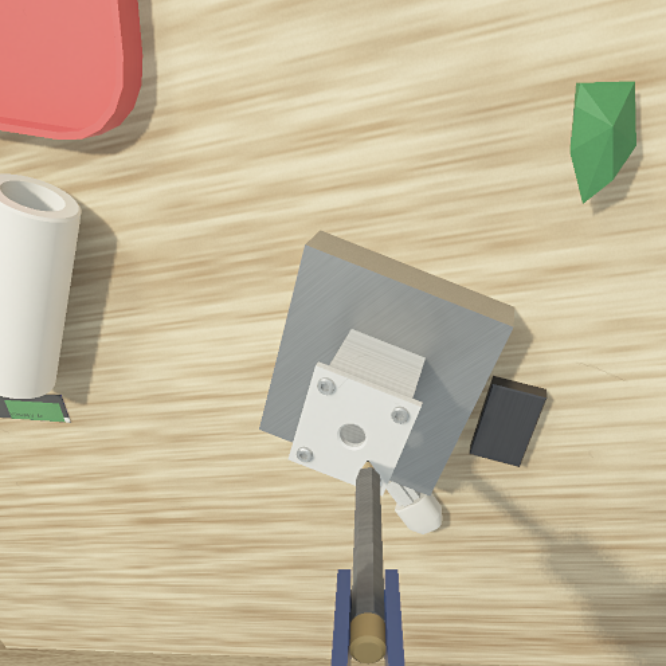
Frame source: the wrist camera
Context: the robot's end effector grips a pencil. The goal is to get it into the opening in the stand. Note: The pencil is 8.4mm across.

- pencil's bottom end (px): [367, 461]
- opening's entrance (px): [352, 437]
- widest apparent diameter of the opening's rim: 27 px
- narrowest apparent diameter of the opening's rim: 22 px
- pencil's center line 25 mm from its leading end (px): [367, 495]
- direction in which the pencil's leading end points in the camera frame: [0.00, -0.47, 0.88]
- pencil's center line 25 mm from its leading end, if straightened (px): [352, 502]
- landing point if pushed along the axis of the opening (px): [368, 459]

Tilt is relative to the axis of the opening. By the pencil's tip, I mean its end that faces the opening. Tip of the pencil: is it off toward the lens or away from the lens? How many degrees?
Away from the lens, 11°

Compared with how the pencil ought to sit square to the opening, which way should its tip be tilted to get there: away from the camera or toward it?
Toward it

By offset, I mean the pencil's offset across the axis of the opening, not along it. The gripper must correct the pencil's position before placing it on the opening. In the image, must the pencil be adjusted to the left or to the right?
To the left

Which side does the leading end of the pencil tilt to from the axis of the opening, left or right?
left

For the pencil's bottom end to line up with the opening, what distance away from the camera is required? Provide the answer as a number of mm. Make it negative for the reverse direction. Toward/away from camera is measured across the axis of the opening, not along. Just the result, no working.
-6.3

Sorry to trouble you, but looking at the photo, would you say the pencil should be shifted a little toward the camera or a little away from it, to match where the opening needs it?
toward
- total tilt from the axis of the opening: 14°
